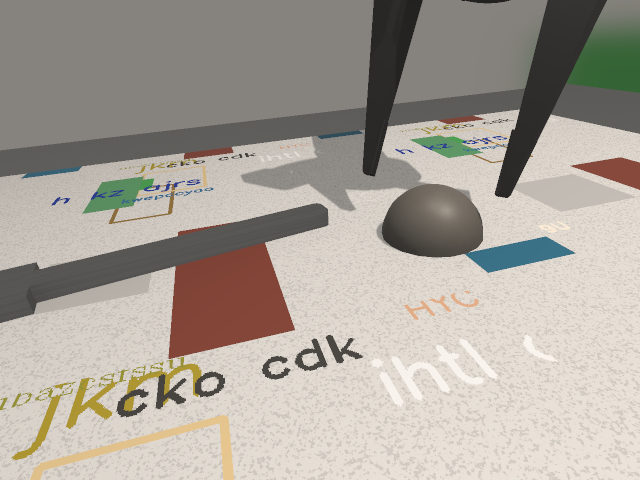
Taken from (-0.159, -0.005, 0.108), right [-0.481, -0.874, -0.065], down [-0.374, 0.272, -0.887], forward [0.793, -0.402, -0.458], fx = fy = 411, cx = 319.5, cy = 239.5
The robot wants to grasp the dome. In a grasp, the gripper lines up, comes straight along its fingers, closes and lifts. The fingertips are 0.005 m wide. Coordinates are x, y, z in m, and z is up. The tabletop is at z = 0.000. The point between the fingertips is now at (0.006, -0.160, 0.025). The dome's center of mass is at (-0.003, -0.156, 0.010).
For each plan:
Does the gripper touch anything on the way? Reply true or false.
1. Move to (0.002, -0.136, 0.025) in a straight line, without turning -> false
